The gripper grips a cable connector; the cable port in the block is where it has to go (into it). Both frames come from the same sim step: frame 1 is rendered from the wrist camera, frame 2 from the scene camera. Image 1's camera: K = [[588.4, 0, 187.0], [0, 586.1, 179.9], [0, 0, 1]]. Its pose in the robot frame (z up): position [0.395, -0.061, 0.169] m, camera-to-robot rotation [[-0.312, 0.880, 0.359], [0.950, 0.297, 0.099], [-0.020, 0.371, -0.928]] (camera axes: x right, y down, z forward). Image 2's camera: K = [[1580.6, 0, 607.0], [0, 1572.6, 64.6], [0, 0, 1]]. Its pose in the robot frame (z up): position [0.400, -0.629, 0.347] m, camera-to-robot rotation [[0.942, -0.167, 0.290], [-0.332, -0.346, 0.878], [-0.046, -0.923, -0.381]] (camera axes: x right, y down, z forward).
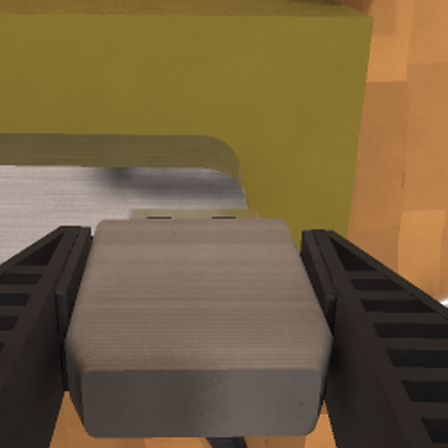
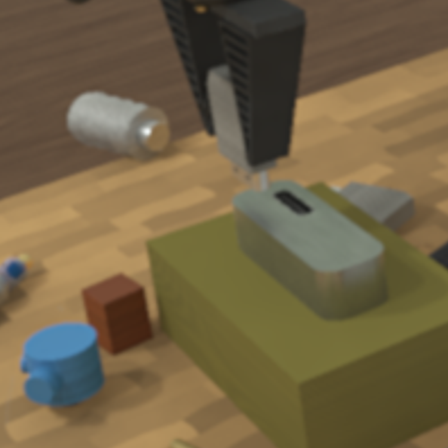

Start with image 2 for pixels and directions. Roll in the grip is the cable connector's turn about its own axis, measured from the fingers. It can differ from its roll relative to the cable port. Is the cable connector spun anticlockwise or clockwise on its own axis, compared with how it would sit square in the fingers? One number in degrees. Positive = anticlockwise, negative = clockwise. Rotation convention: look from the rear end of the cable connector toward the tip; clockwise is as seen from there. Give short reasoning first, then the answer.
Across its tip, its midline runs from [243, 183] to [259, 178]
Square in the fingers, that would run from [243, 183] to [259, 178]
So it's rolled about 0°
So: 0
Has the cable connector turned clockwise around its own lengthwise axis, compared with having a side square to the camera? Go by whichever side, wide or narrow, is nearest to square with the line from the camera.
No
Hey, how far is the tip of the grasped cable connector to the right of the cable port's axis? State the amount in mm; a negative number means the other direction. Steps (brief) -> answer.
Tip at [251, 180], cable port at [292, 202]
Gap along the axis ≈ 8.9 mm
Pushed straight in, it lands at [254, 200]
Its miss has a component of 37.9 px to the left
Scale that way ≈ 2.58 px/mm
Offset = 37.9 / 2.58 = 14.7 mm
So: -14.7
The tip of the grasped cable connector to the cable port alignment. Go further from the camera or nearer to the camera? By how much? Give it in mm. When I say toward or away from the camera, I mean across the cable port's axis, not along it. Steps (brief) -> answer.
Image 2: tip at [251, 180], cable port at [292, 202]
Image 1: tip at [190, 224], cable port at [131, 252]
Let g be the gap along the axis, d the offset away from image 2's camera, and s the offset to the right in image 2
s ≈ -14.7 mm
In image 2 it looks 11.0 mm out along the axis: 0.9 g + 0.44 d + 0.01 s = 11.0
In image 1 it looks 9.4 mm across the axis (right is positive): 0.99 d - 0.17 s = 9.4
Solving: g = 9.0 mm, d = 7.0 mm
So: Nearer, 7.0 mm
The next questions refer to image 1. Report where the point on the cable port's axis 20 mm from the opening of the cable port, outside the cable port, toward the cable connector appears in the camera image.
[118, 308]
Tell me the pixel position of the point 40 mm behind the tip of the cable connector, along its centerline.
[199, 372]
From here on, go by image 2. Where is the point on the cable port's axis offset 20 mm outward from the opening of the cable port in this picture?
[286, 157]
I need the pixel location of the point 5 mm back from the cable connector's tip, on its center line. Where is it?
[249, 169]
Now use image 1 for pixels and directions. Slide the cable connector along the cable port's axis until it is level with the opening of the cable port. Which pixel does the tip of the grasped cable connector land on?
[191, 205]
